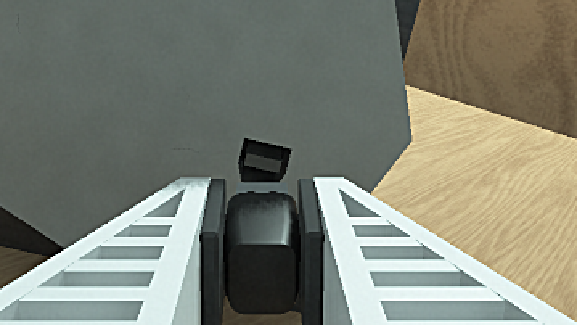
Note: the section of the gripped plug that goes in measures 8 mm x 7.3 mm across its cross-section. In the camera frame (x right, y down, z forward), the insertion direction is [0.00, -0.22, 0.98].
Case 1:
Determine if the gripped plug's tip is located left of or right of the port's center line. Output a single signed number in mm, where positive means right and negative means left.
0

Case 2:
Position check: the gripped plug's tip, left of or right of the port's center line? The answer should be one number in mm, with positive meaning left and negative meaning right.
0

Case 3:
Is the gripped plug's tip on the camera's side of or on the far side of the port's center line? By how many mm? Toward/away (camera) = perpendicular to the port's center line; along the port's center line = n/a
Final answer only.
3 mm to the far side

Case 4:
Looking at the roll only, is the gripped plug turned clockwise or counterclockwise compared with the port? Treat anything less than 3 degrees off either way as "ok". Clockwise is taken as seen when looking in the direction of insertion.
counterclockwise

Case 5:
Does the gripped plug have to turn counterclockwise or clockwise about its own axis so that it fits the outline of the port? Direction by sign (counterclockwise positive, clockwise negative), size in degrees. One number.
-13.4

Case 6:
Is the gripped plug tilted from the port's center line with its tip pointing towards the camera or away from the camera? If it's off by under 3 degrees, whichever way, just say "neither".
neither
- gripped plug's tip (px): (261, 203)
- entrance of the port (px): (262, 164)
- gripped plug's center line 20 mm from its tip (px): (261, 249)
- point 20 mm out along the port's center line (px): (263, 200)
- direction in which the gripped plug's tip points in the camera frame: [0.00, -0.22, 0.98]
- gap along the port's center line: 14 mm
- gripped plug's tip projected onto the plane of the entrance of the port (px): (261, 178)
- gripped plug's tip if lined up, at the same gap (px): (262, 188)
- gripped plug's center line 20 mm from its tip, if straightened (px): (261, 249)
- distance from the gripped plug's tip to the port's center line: 3 mm
